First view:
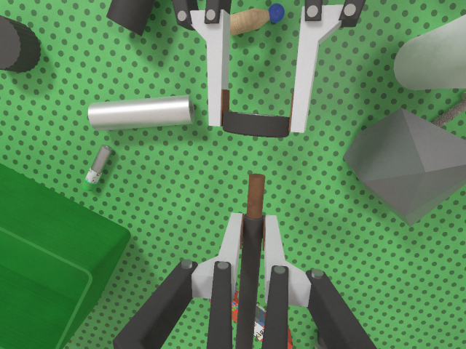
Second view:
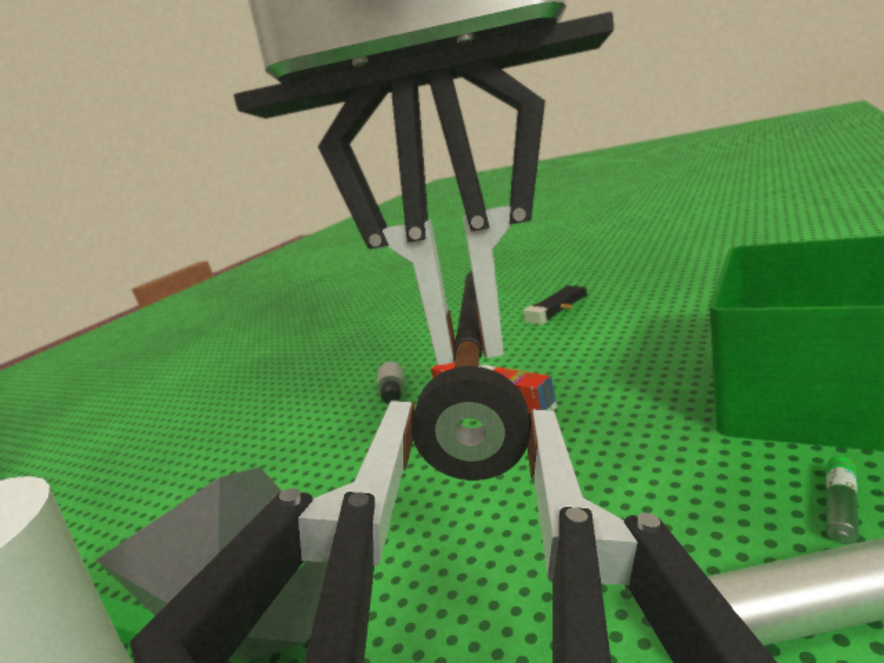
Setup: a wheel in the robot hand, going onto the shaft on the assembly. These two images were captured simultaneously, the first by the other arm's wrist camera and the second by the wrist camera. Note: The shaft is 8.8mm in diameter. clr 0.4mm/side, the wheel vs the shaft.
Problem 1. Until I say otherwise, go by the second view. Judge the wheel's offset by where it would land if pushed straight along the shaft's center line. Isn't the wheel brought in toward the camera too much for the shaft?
No

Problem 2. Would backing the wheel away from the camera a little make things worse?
Yes

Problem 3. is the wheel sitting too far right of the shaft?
yes

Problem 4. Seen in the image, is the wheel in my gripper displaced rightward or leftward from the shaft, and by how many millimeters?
Rightward, 3.2 mm

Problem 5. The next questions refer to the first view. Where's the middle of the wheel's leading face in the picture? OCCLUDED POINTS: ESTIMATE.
[255, 133]

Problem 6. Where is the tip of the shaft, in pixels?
[257, 175]

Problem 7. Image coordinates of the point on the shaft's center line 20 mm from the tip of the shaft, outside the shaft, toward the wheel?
[260, 138]

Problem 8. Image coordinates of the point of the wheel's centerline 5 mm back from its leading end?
[256, 123]

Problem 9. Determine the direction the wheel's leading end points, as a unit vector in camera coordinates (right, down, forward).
[-0.09, 0.97, 0.25]

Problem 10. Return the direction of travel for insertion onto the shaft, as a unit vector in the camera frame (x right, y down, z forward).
[-0.05, 0.96, 0.27]

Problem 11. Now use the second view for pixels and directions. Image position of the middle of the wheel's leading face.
[471, 415]

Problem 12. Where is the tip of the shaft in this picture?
[465, 377]

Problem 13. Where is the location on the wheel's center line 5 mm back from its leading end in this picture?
[470, 423]

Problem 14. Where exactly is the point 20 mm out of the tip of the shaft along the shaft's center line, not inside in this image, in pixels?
[462, 405]

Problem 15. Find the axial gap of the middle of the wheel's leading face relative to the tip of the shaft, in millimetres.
22.3 mm

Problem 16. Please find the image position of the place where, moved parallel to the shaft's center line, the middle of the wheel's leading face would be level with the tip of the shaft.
[474, 383]

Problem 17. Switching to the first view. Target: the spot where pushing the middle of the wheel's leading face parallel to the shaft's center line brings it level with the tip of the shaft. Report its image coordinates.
[252, 174]
